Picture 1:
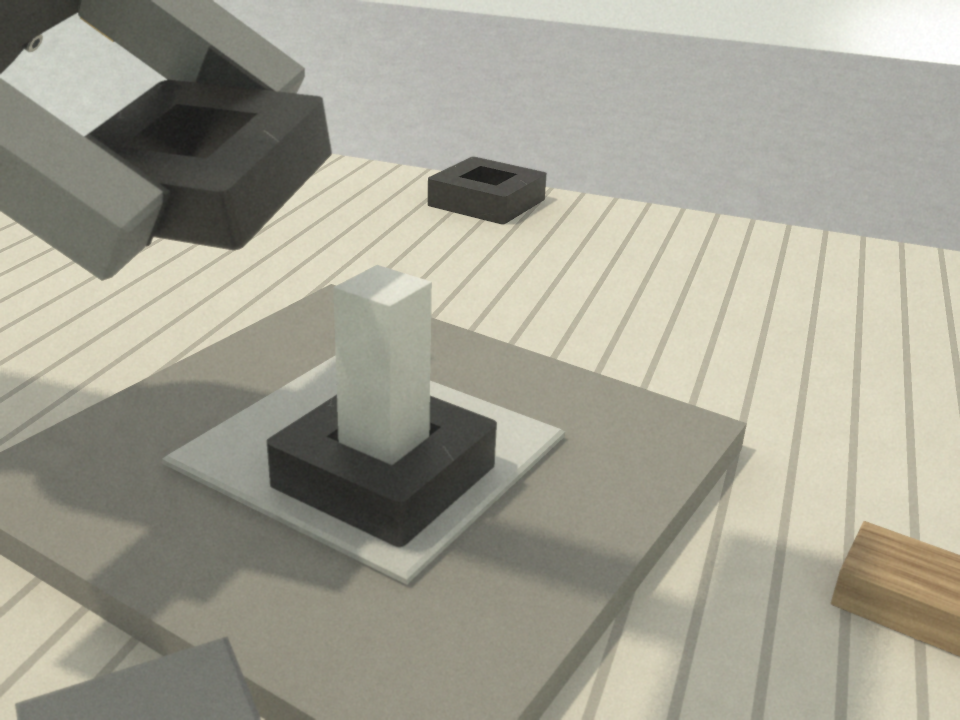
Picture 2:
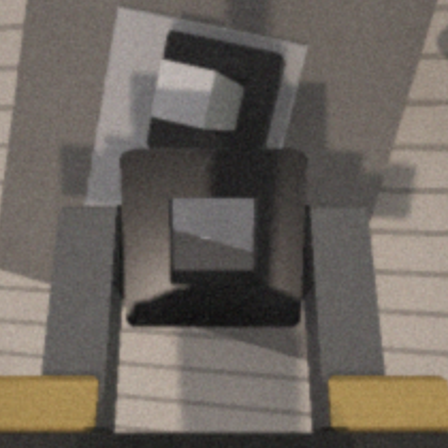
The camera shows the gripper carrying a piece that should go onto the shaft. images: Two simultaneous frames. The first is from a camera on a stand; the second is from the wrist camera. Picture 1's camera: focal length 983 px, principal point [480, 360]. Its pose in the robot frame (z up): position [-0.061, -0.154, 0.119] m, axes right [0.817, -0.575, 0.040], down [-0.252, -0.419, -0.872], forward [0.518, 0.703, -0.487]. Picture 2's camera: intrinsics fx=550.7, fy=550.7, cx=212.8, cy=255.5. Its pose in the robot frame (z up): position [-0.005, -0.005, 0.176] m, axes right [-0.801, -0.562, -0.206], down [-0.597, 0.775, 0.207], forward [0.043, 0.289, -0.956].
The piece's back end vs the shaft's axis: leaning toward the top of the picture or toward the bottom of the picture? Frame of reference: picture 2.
down
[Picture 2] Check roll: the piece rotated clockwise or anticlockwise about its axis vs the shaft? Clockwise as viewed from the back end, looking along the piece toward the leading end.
anticlockwise
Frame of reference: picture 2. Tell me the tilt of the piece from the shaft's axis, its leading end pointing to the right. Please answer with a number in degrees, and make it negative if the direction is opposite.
-11.9
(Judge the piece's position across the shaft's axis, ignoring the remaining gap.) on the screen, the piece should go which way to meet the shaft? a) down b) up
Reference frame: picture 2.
b
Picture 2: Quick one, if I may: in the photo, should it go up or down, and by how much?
Up, 32 mm
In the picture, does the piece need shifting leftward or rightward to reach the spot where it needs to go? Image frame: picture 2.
It needs shifting leftward.
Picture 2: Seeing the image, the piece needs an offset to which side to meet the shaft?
The left
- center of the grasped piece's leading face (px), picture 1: [205, 186]
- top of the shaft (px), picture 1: [383, 284]
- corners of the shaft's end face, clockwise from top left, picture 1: [333, 287], [377, 264], [431, 281], [389, 306]
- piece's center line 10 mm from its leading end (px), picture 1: [193, 140]
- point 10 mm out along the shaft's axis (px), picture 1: [382, 239]
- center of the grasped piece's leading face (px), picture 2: [213, 231]
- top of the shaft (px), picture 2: [182, 94]
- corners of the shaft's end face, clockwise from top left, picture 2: [161, 59], [215, 71], [203, 128], [150, 116]
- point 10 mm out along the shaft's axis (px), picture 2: [171, 91]
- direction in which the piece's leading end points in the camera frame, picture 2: [0.00, -0.24, 0.97]
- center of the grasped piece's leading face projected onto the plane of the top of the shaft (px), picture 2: [228, 218]
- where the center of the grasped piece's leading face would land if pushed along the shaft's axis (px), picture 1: [215, 280]
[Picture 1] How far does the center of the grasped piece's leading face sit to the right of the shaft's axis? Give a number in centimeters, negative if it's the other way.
-3.4
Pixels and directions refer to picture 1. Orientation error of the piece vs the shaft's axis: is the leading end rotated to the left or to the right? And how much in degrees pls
right, 7.3°
